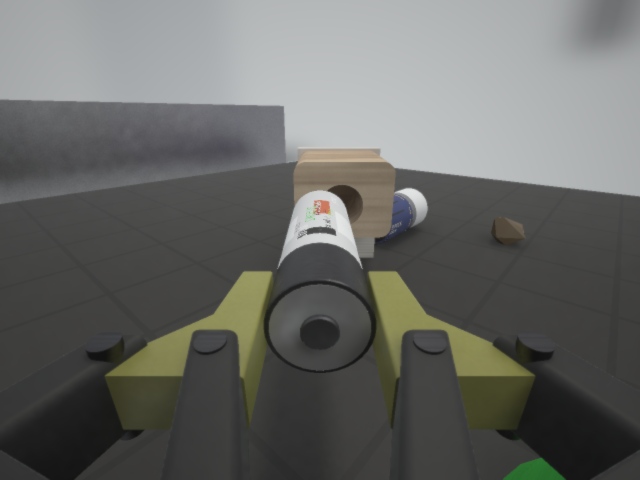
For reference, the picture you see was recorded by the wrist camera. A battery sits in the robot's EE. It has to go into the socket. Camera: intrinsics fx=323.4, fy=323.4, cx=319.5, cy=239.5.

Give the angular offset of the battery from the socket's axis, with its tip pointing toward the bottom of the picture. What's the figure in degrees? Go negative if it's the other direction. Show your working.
Tip at (319,217)
50 mm back along its center line: (319,278)
If it were straight, that would be at (319,278)
The difference has a component of 0.1 px toward the top of the picture
At about 3.67 px/mm, that's 0.1 / 3.67 = 0.0 mm
Its tail end leans asin(0.0 / 50) = 0° that way
=> 0
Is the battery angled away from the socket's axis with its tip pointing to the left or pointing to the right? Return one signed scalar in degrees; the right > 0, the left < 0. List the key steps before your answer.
Tip at (319,217)
50 mm back along its center line: (319,278)
If it were straight, that would be at (319,278)
The difference has a component of 0.0 px to the right
At about 4.13 px/mm, that's 0.0 / 4.13 = 0.0 mm
Its tail end leans asin(0.0 / 50) = 0° that way
=> 0
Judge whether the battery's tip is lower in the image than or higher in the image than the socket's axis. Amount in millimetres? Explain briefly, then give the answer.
Tip at (319,217), socket at (341,206)
Gap along the axis ≈ 35.6 mm
Pushed straight in, it lands at (319,195)
Its miss has a component of 10.9 px toward the top of the picture
Scale that way ≈ 1.98 px/mm
Offset = 10.9 / 1.98 = 5.5 mm
=> Higher, 5.5 mm
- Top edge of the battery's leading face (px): (319,190)
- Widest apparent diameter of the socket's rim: 43 px
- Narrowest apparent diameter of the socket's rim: 41 px
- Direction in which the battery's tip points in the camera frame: [0.00, -0.36, 0.93]
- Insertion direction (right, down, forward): [0.00, -0.36, 0.93]
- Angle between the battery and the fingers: 2°
